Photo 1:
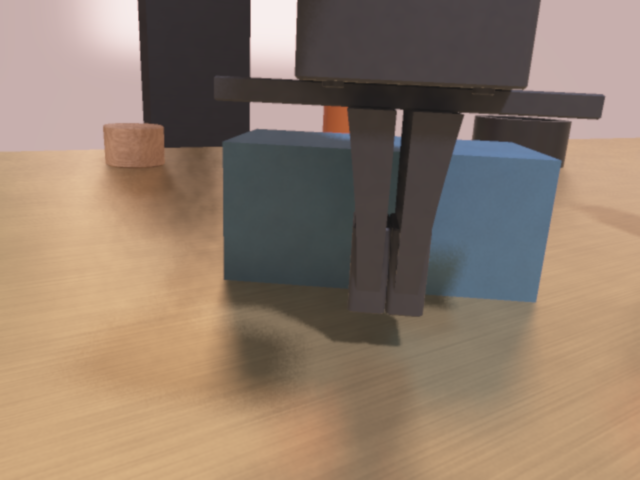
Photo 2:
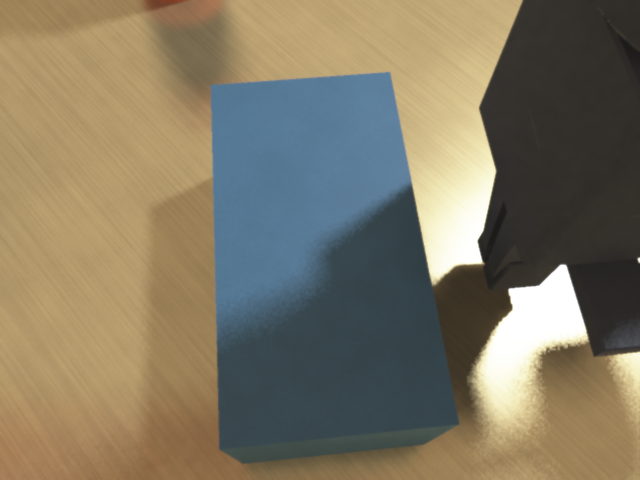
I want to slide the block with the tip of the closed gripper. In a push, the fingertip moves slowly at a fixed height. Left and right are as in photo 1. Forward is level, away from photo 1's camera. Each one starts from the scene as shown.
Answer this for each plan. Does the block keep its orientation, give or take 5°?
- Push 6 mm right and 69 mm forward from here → Yes.
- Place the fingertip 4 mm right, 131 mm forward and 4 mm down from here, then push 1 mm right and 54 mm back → Yes.
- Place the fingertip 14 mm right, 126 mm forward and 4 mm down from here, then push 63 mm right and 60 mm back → No.
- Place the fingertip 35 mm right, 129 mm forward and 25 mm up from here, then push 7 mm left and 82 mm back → No.
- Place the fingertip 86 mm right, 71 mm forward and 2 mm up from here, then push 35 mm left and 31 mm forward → No.
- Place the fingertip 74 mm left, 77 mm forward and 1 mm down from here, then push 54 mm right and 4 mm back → Yes.
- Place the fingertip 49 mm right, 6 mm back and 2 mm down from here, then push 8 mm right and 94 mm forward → No.
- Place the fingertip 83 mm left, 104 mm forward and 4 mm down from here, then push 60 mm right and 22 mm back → Yes.
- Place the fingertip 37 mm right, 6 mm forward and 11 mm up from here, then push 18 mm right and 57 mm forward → No.
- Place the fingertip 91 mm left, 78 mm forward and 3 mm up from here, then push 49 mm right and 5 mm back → Yes.
